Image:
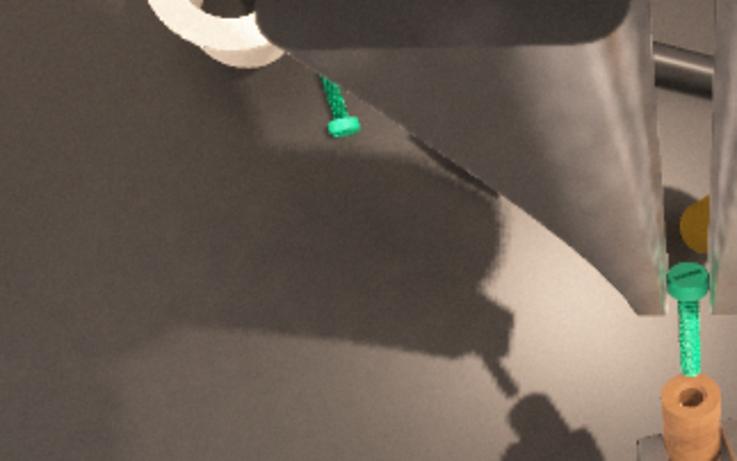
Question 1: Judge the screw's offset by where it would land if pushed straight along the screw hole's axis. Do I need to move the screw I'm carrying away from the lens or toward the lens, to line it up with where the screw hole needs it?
I need to move it away from the lens.
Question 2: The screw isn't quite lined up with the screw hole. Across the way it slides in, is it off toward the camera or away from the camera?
toward
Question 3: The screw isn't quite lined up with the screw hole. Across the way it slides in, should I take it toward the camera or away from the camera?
away
